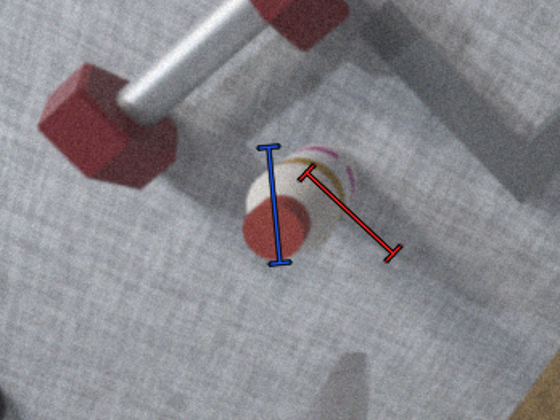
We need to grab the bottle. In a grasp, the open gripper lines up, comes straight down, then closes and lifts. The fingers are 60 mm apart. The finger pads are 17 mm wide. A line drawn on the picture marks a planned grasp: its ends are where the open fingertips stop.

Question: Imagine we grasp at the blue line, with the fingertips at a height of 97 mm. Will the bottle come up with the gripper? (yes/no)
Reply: yes
